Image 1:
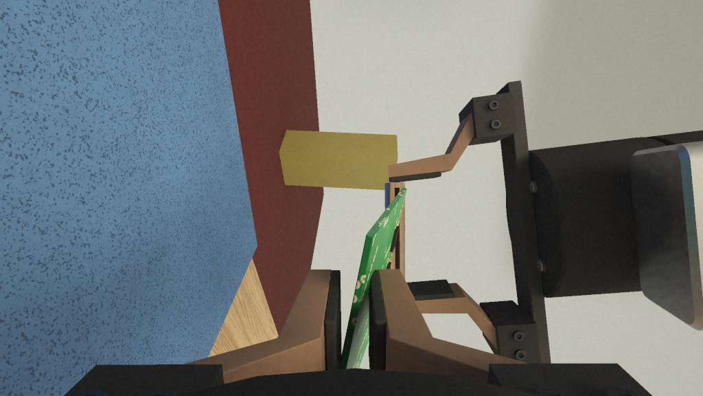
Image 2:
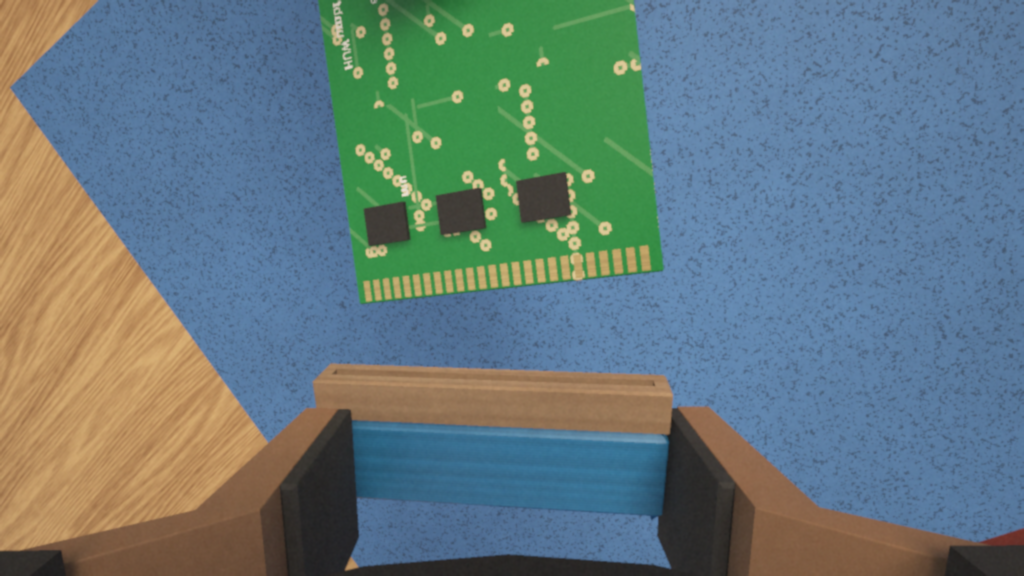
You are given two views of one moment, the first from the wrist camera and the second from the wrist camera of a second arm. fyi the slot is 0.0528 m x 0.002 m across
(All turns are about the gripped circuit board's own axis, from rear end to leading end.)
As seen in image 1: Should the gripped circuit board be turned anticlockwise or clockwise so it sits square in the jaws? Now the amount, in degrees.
11.3° anticlockwise
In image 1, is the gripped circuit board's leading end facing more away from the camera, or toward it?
away
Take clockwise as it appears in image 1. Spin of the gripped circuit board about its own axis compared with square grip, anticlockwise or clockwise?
clockwise
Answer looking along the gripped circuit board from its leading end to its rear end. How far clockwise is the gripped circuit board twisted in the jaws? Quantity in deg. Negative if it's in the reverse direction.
-11.3
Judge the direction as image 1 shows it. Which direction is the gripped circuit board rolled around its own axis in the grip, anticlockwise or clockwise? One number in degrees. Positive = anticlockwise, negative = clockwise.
-11.3
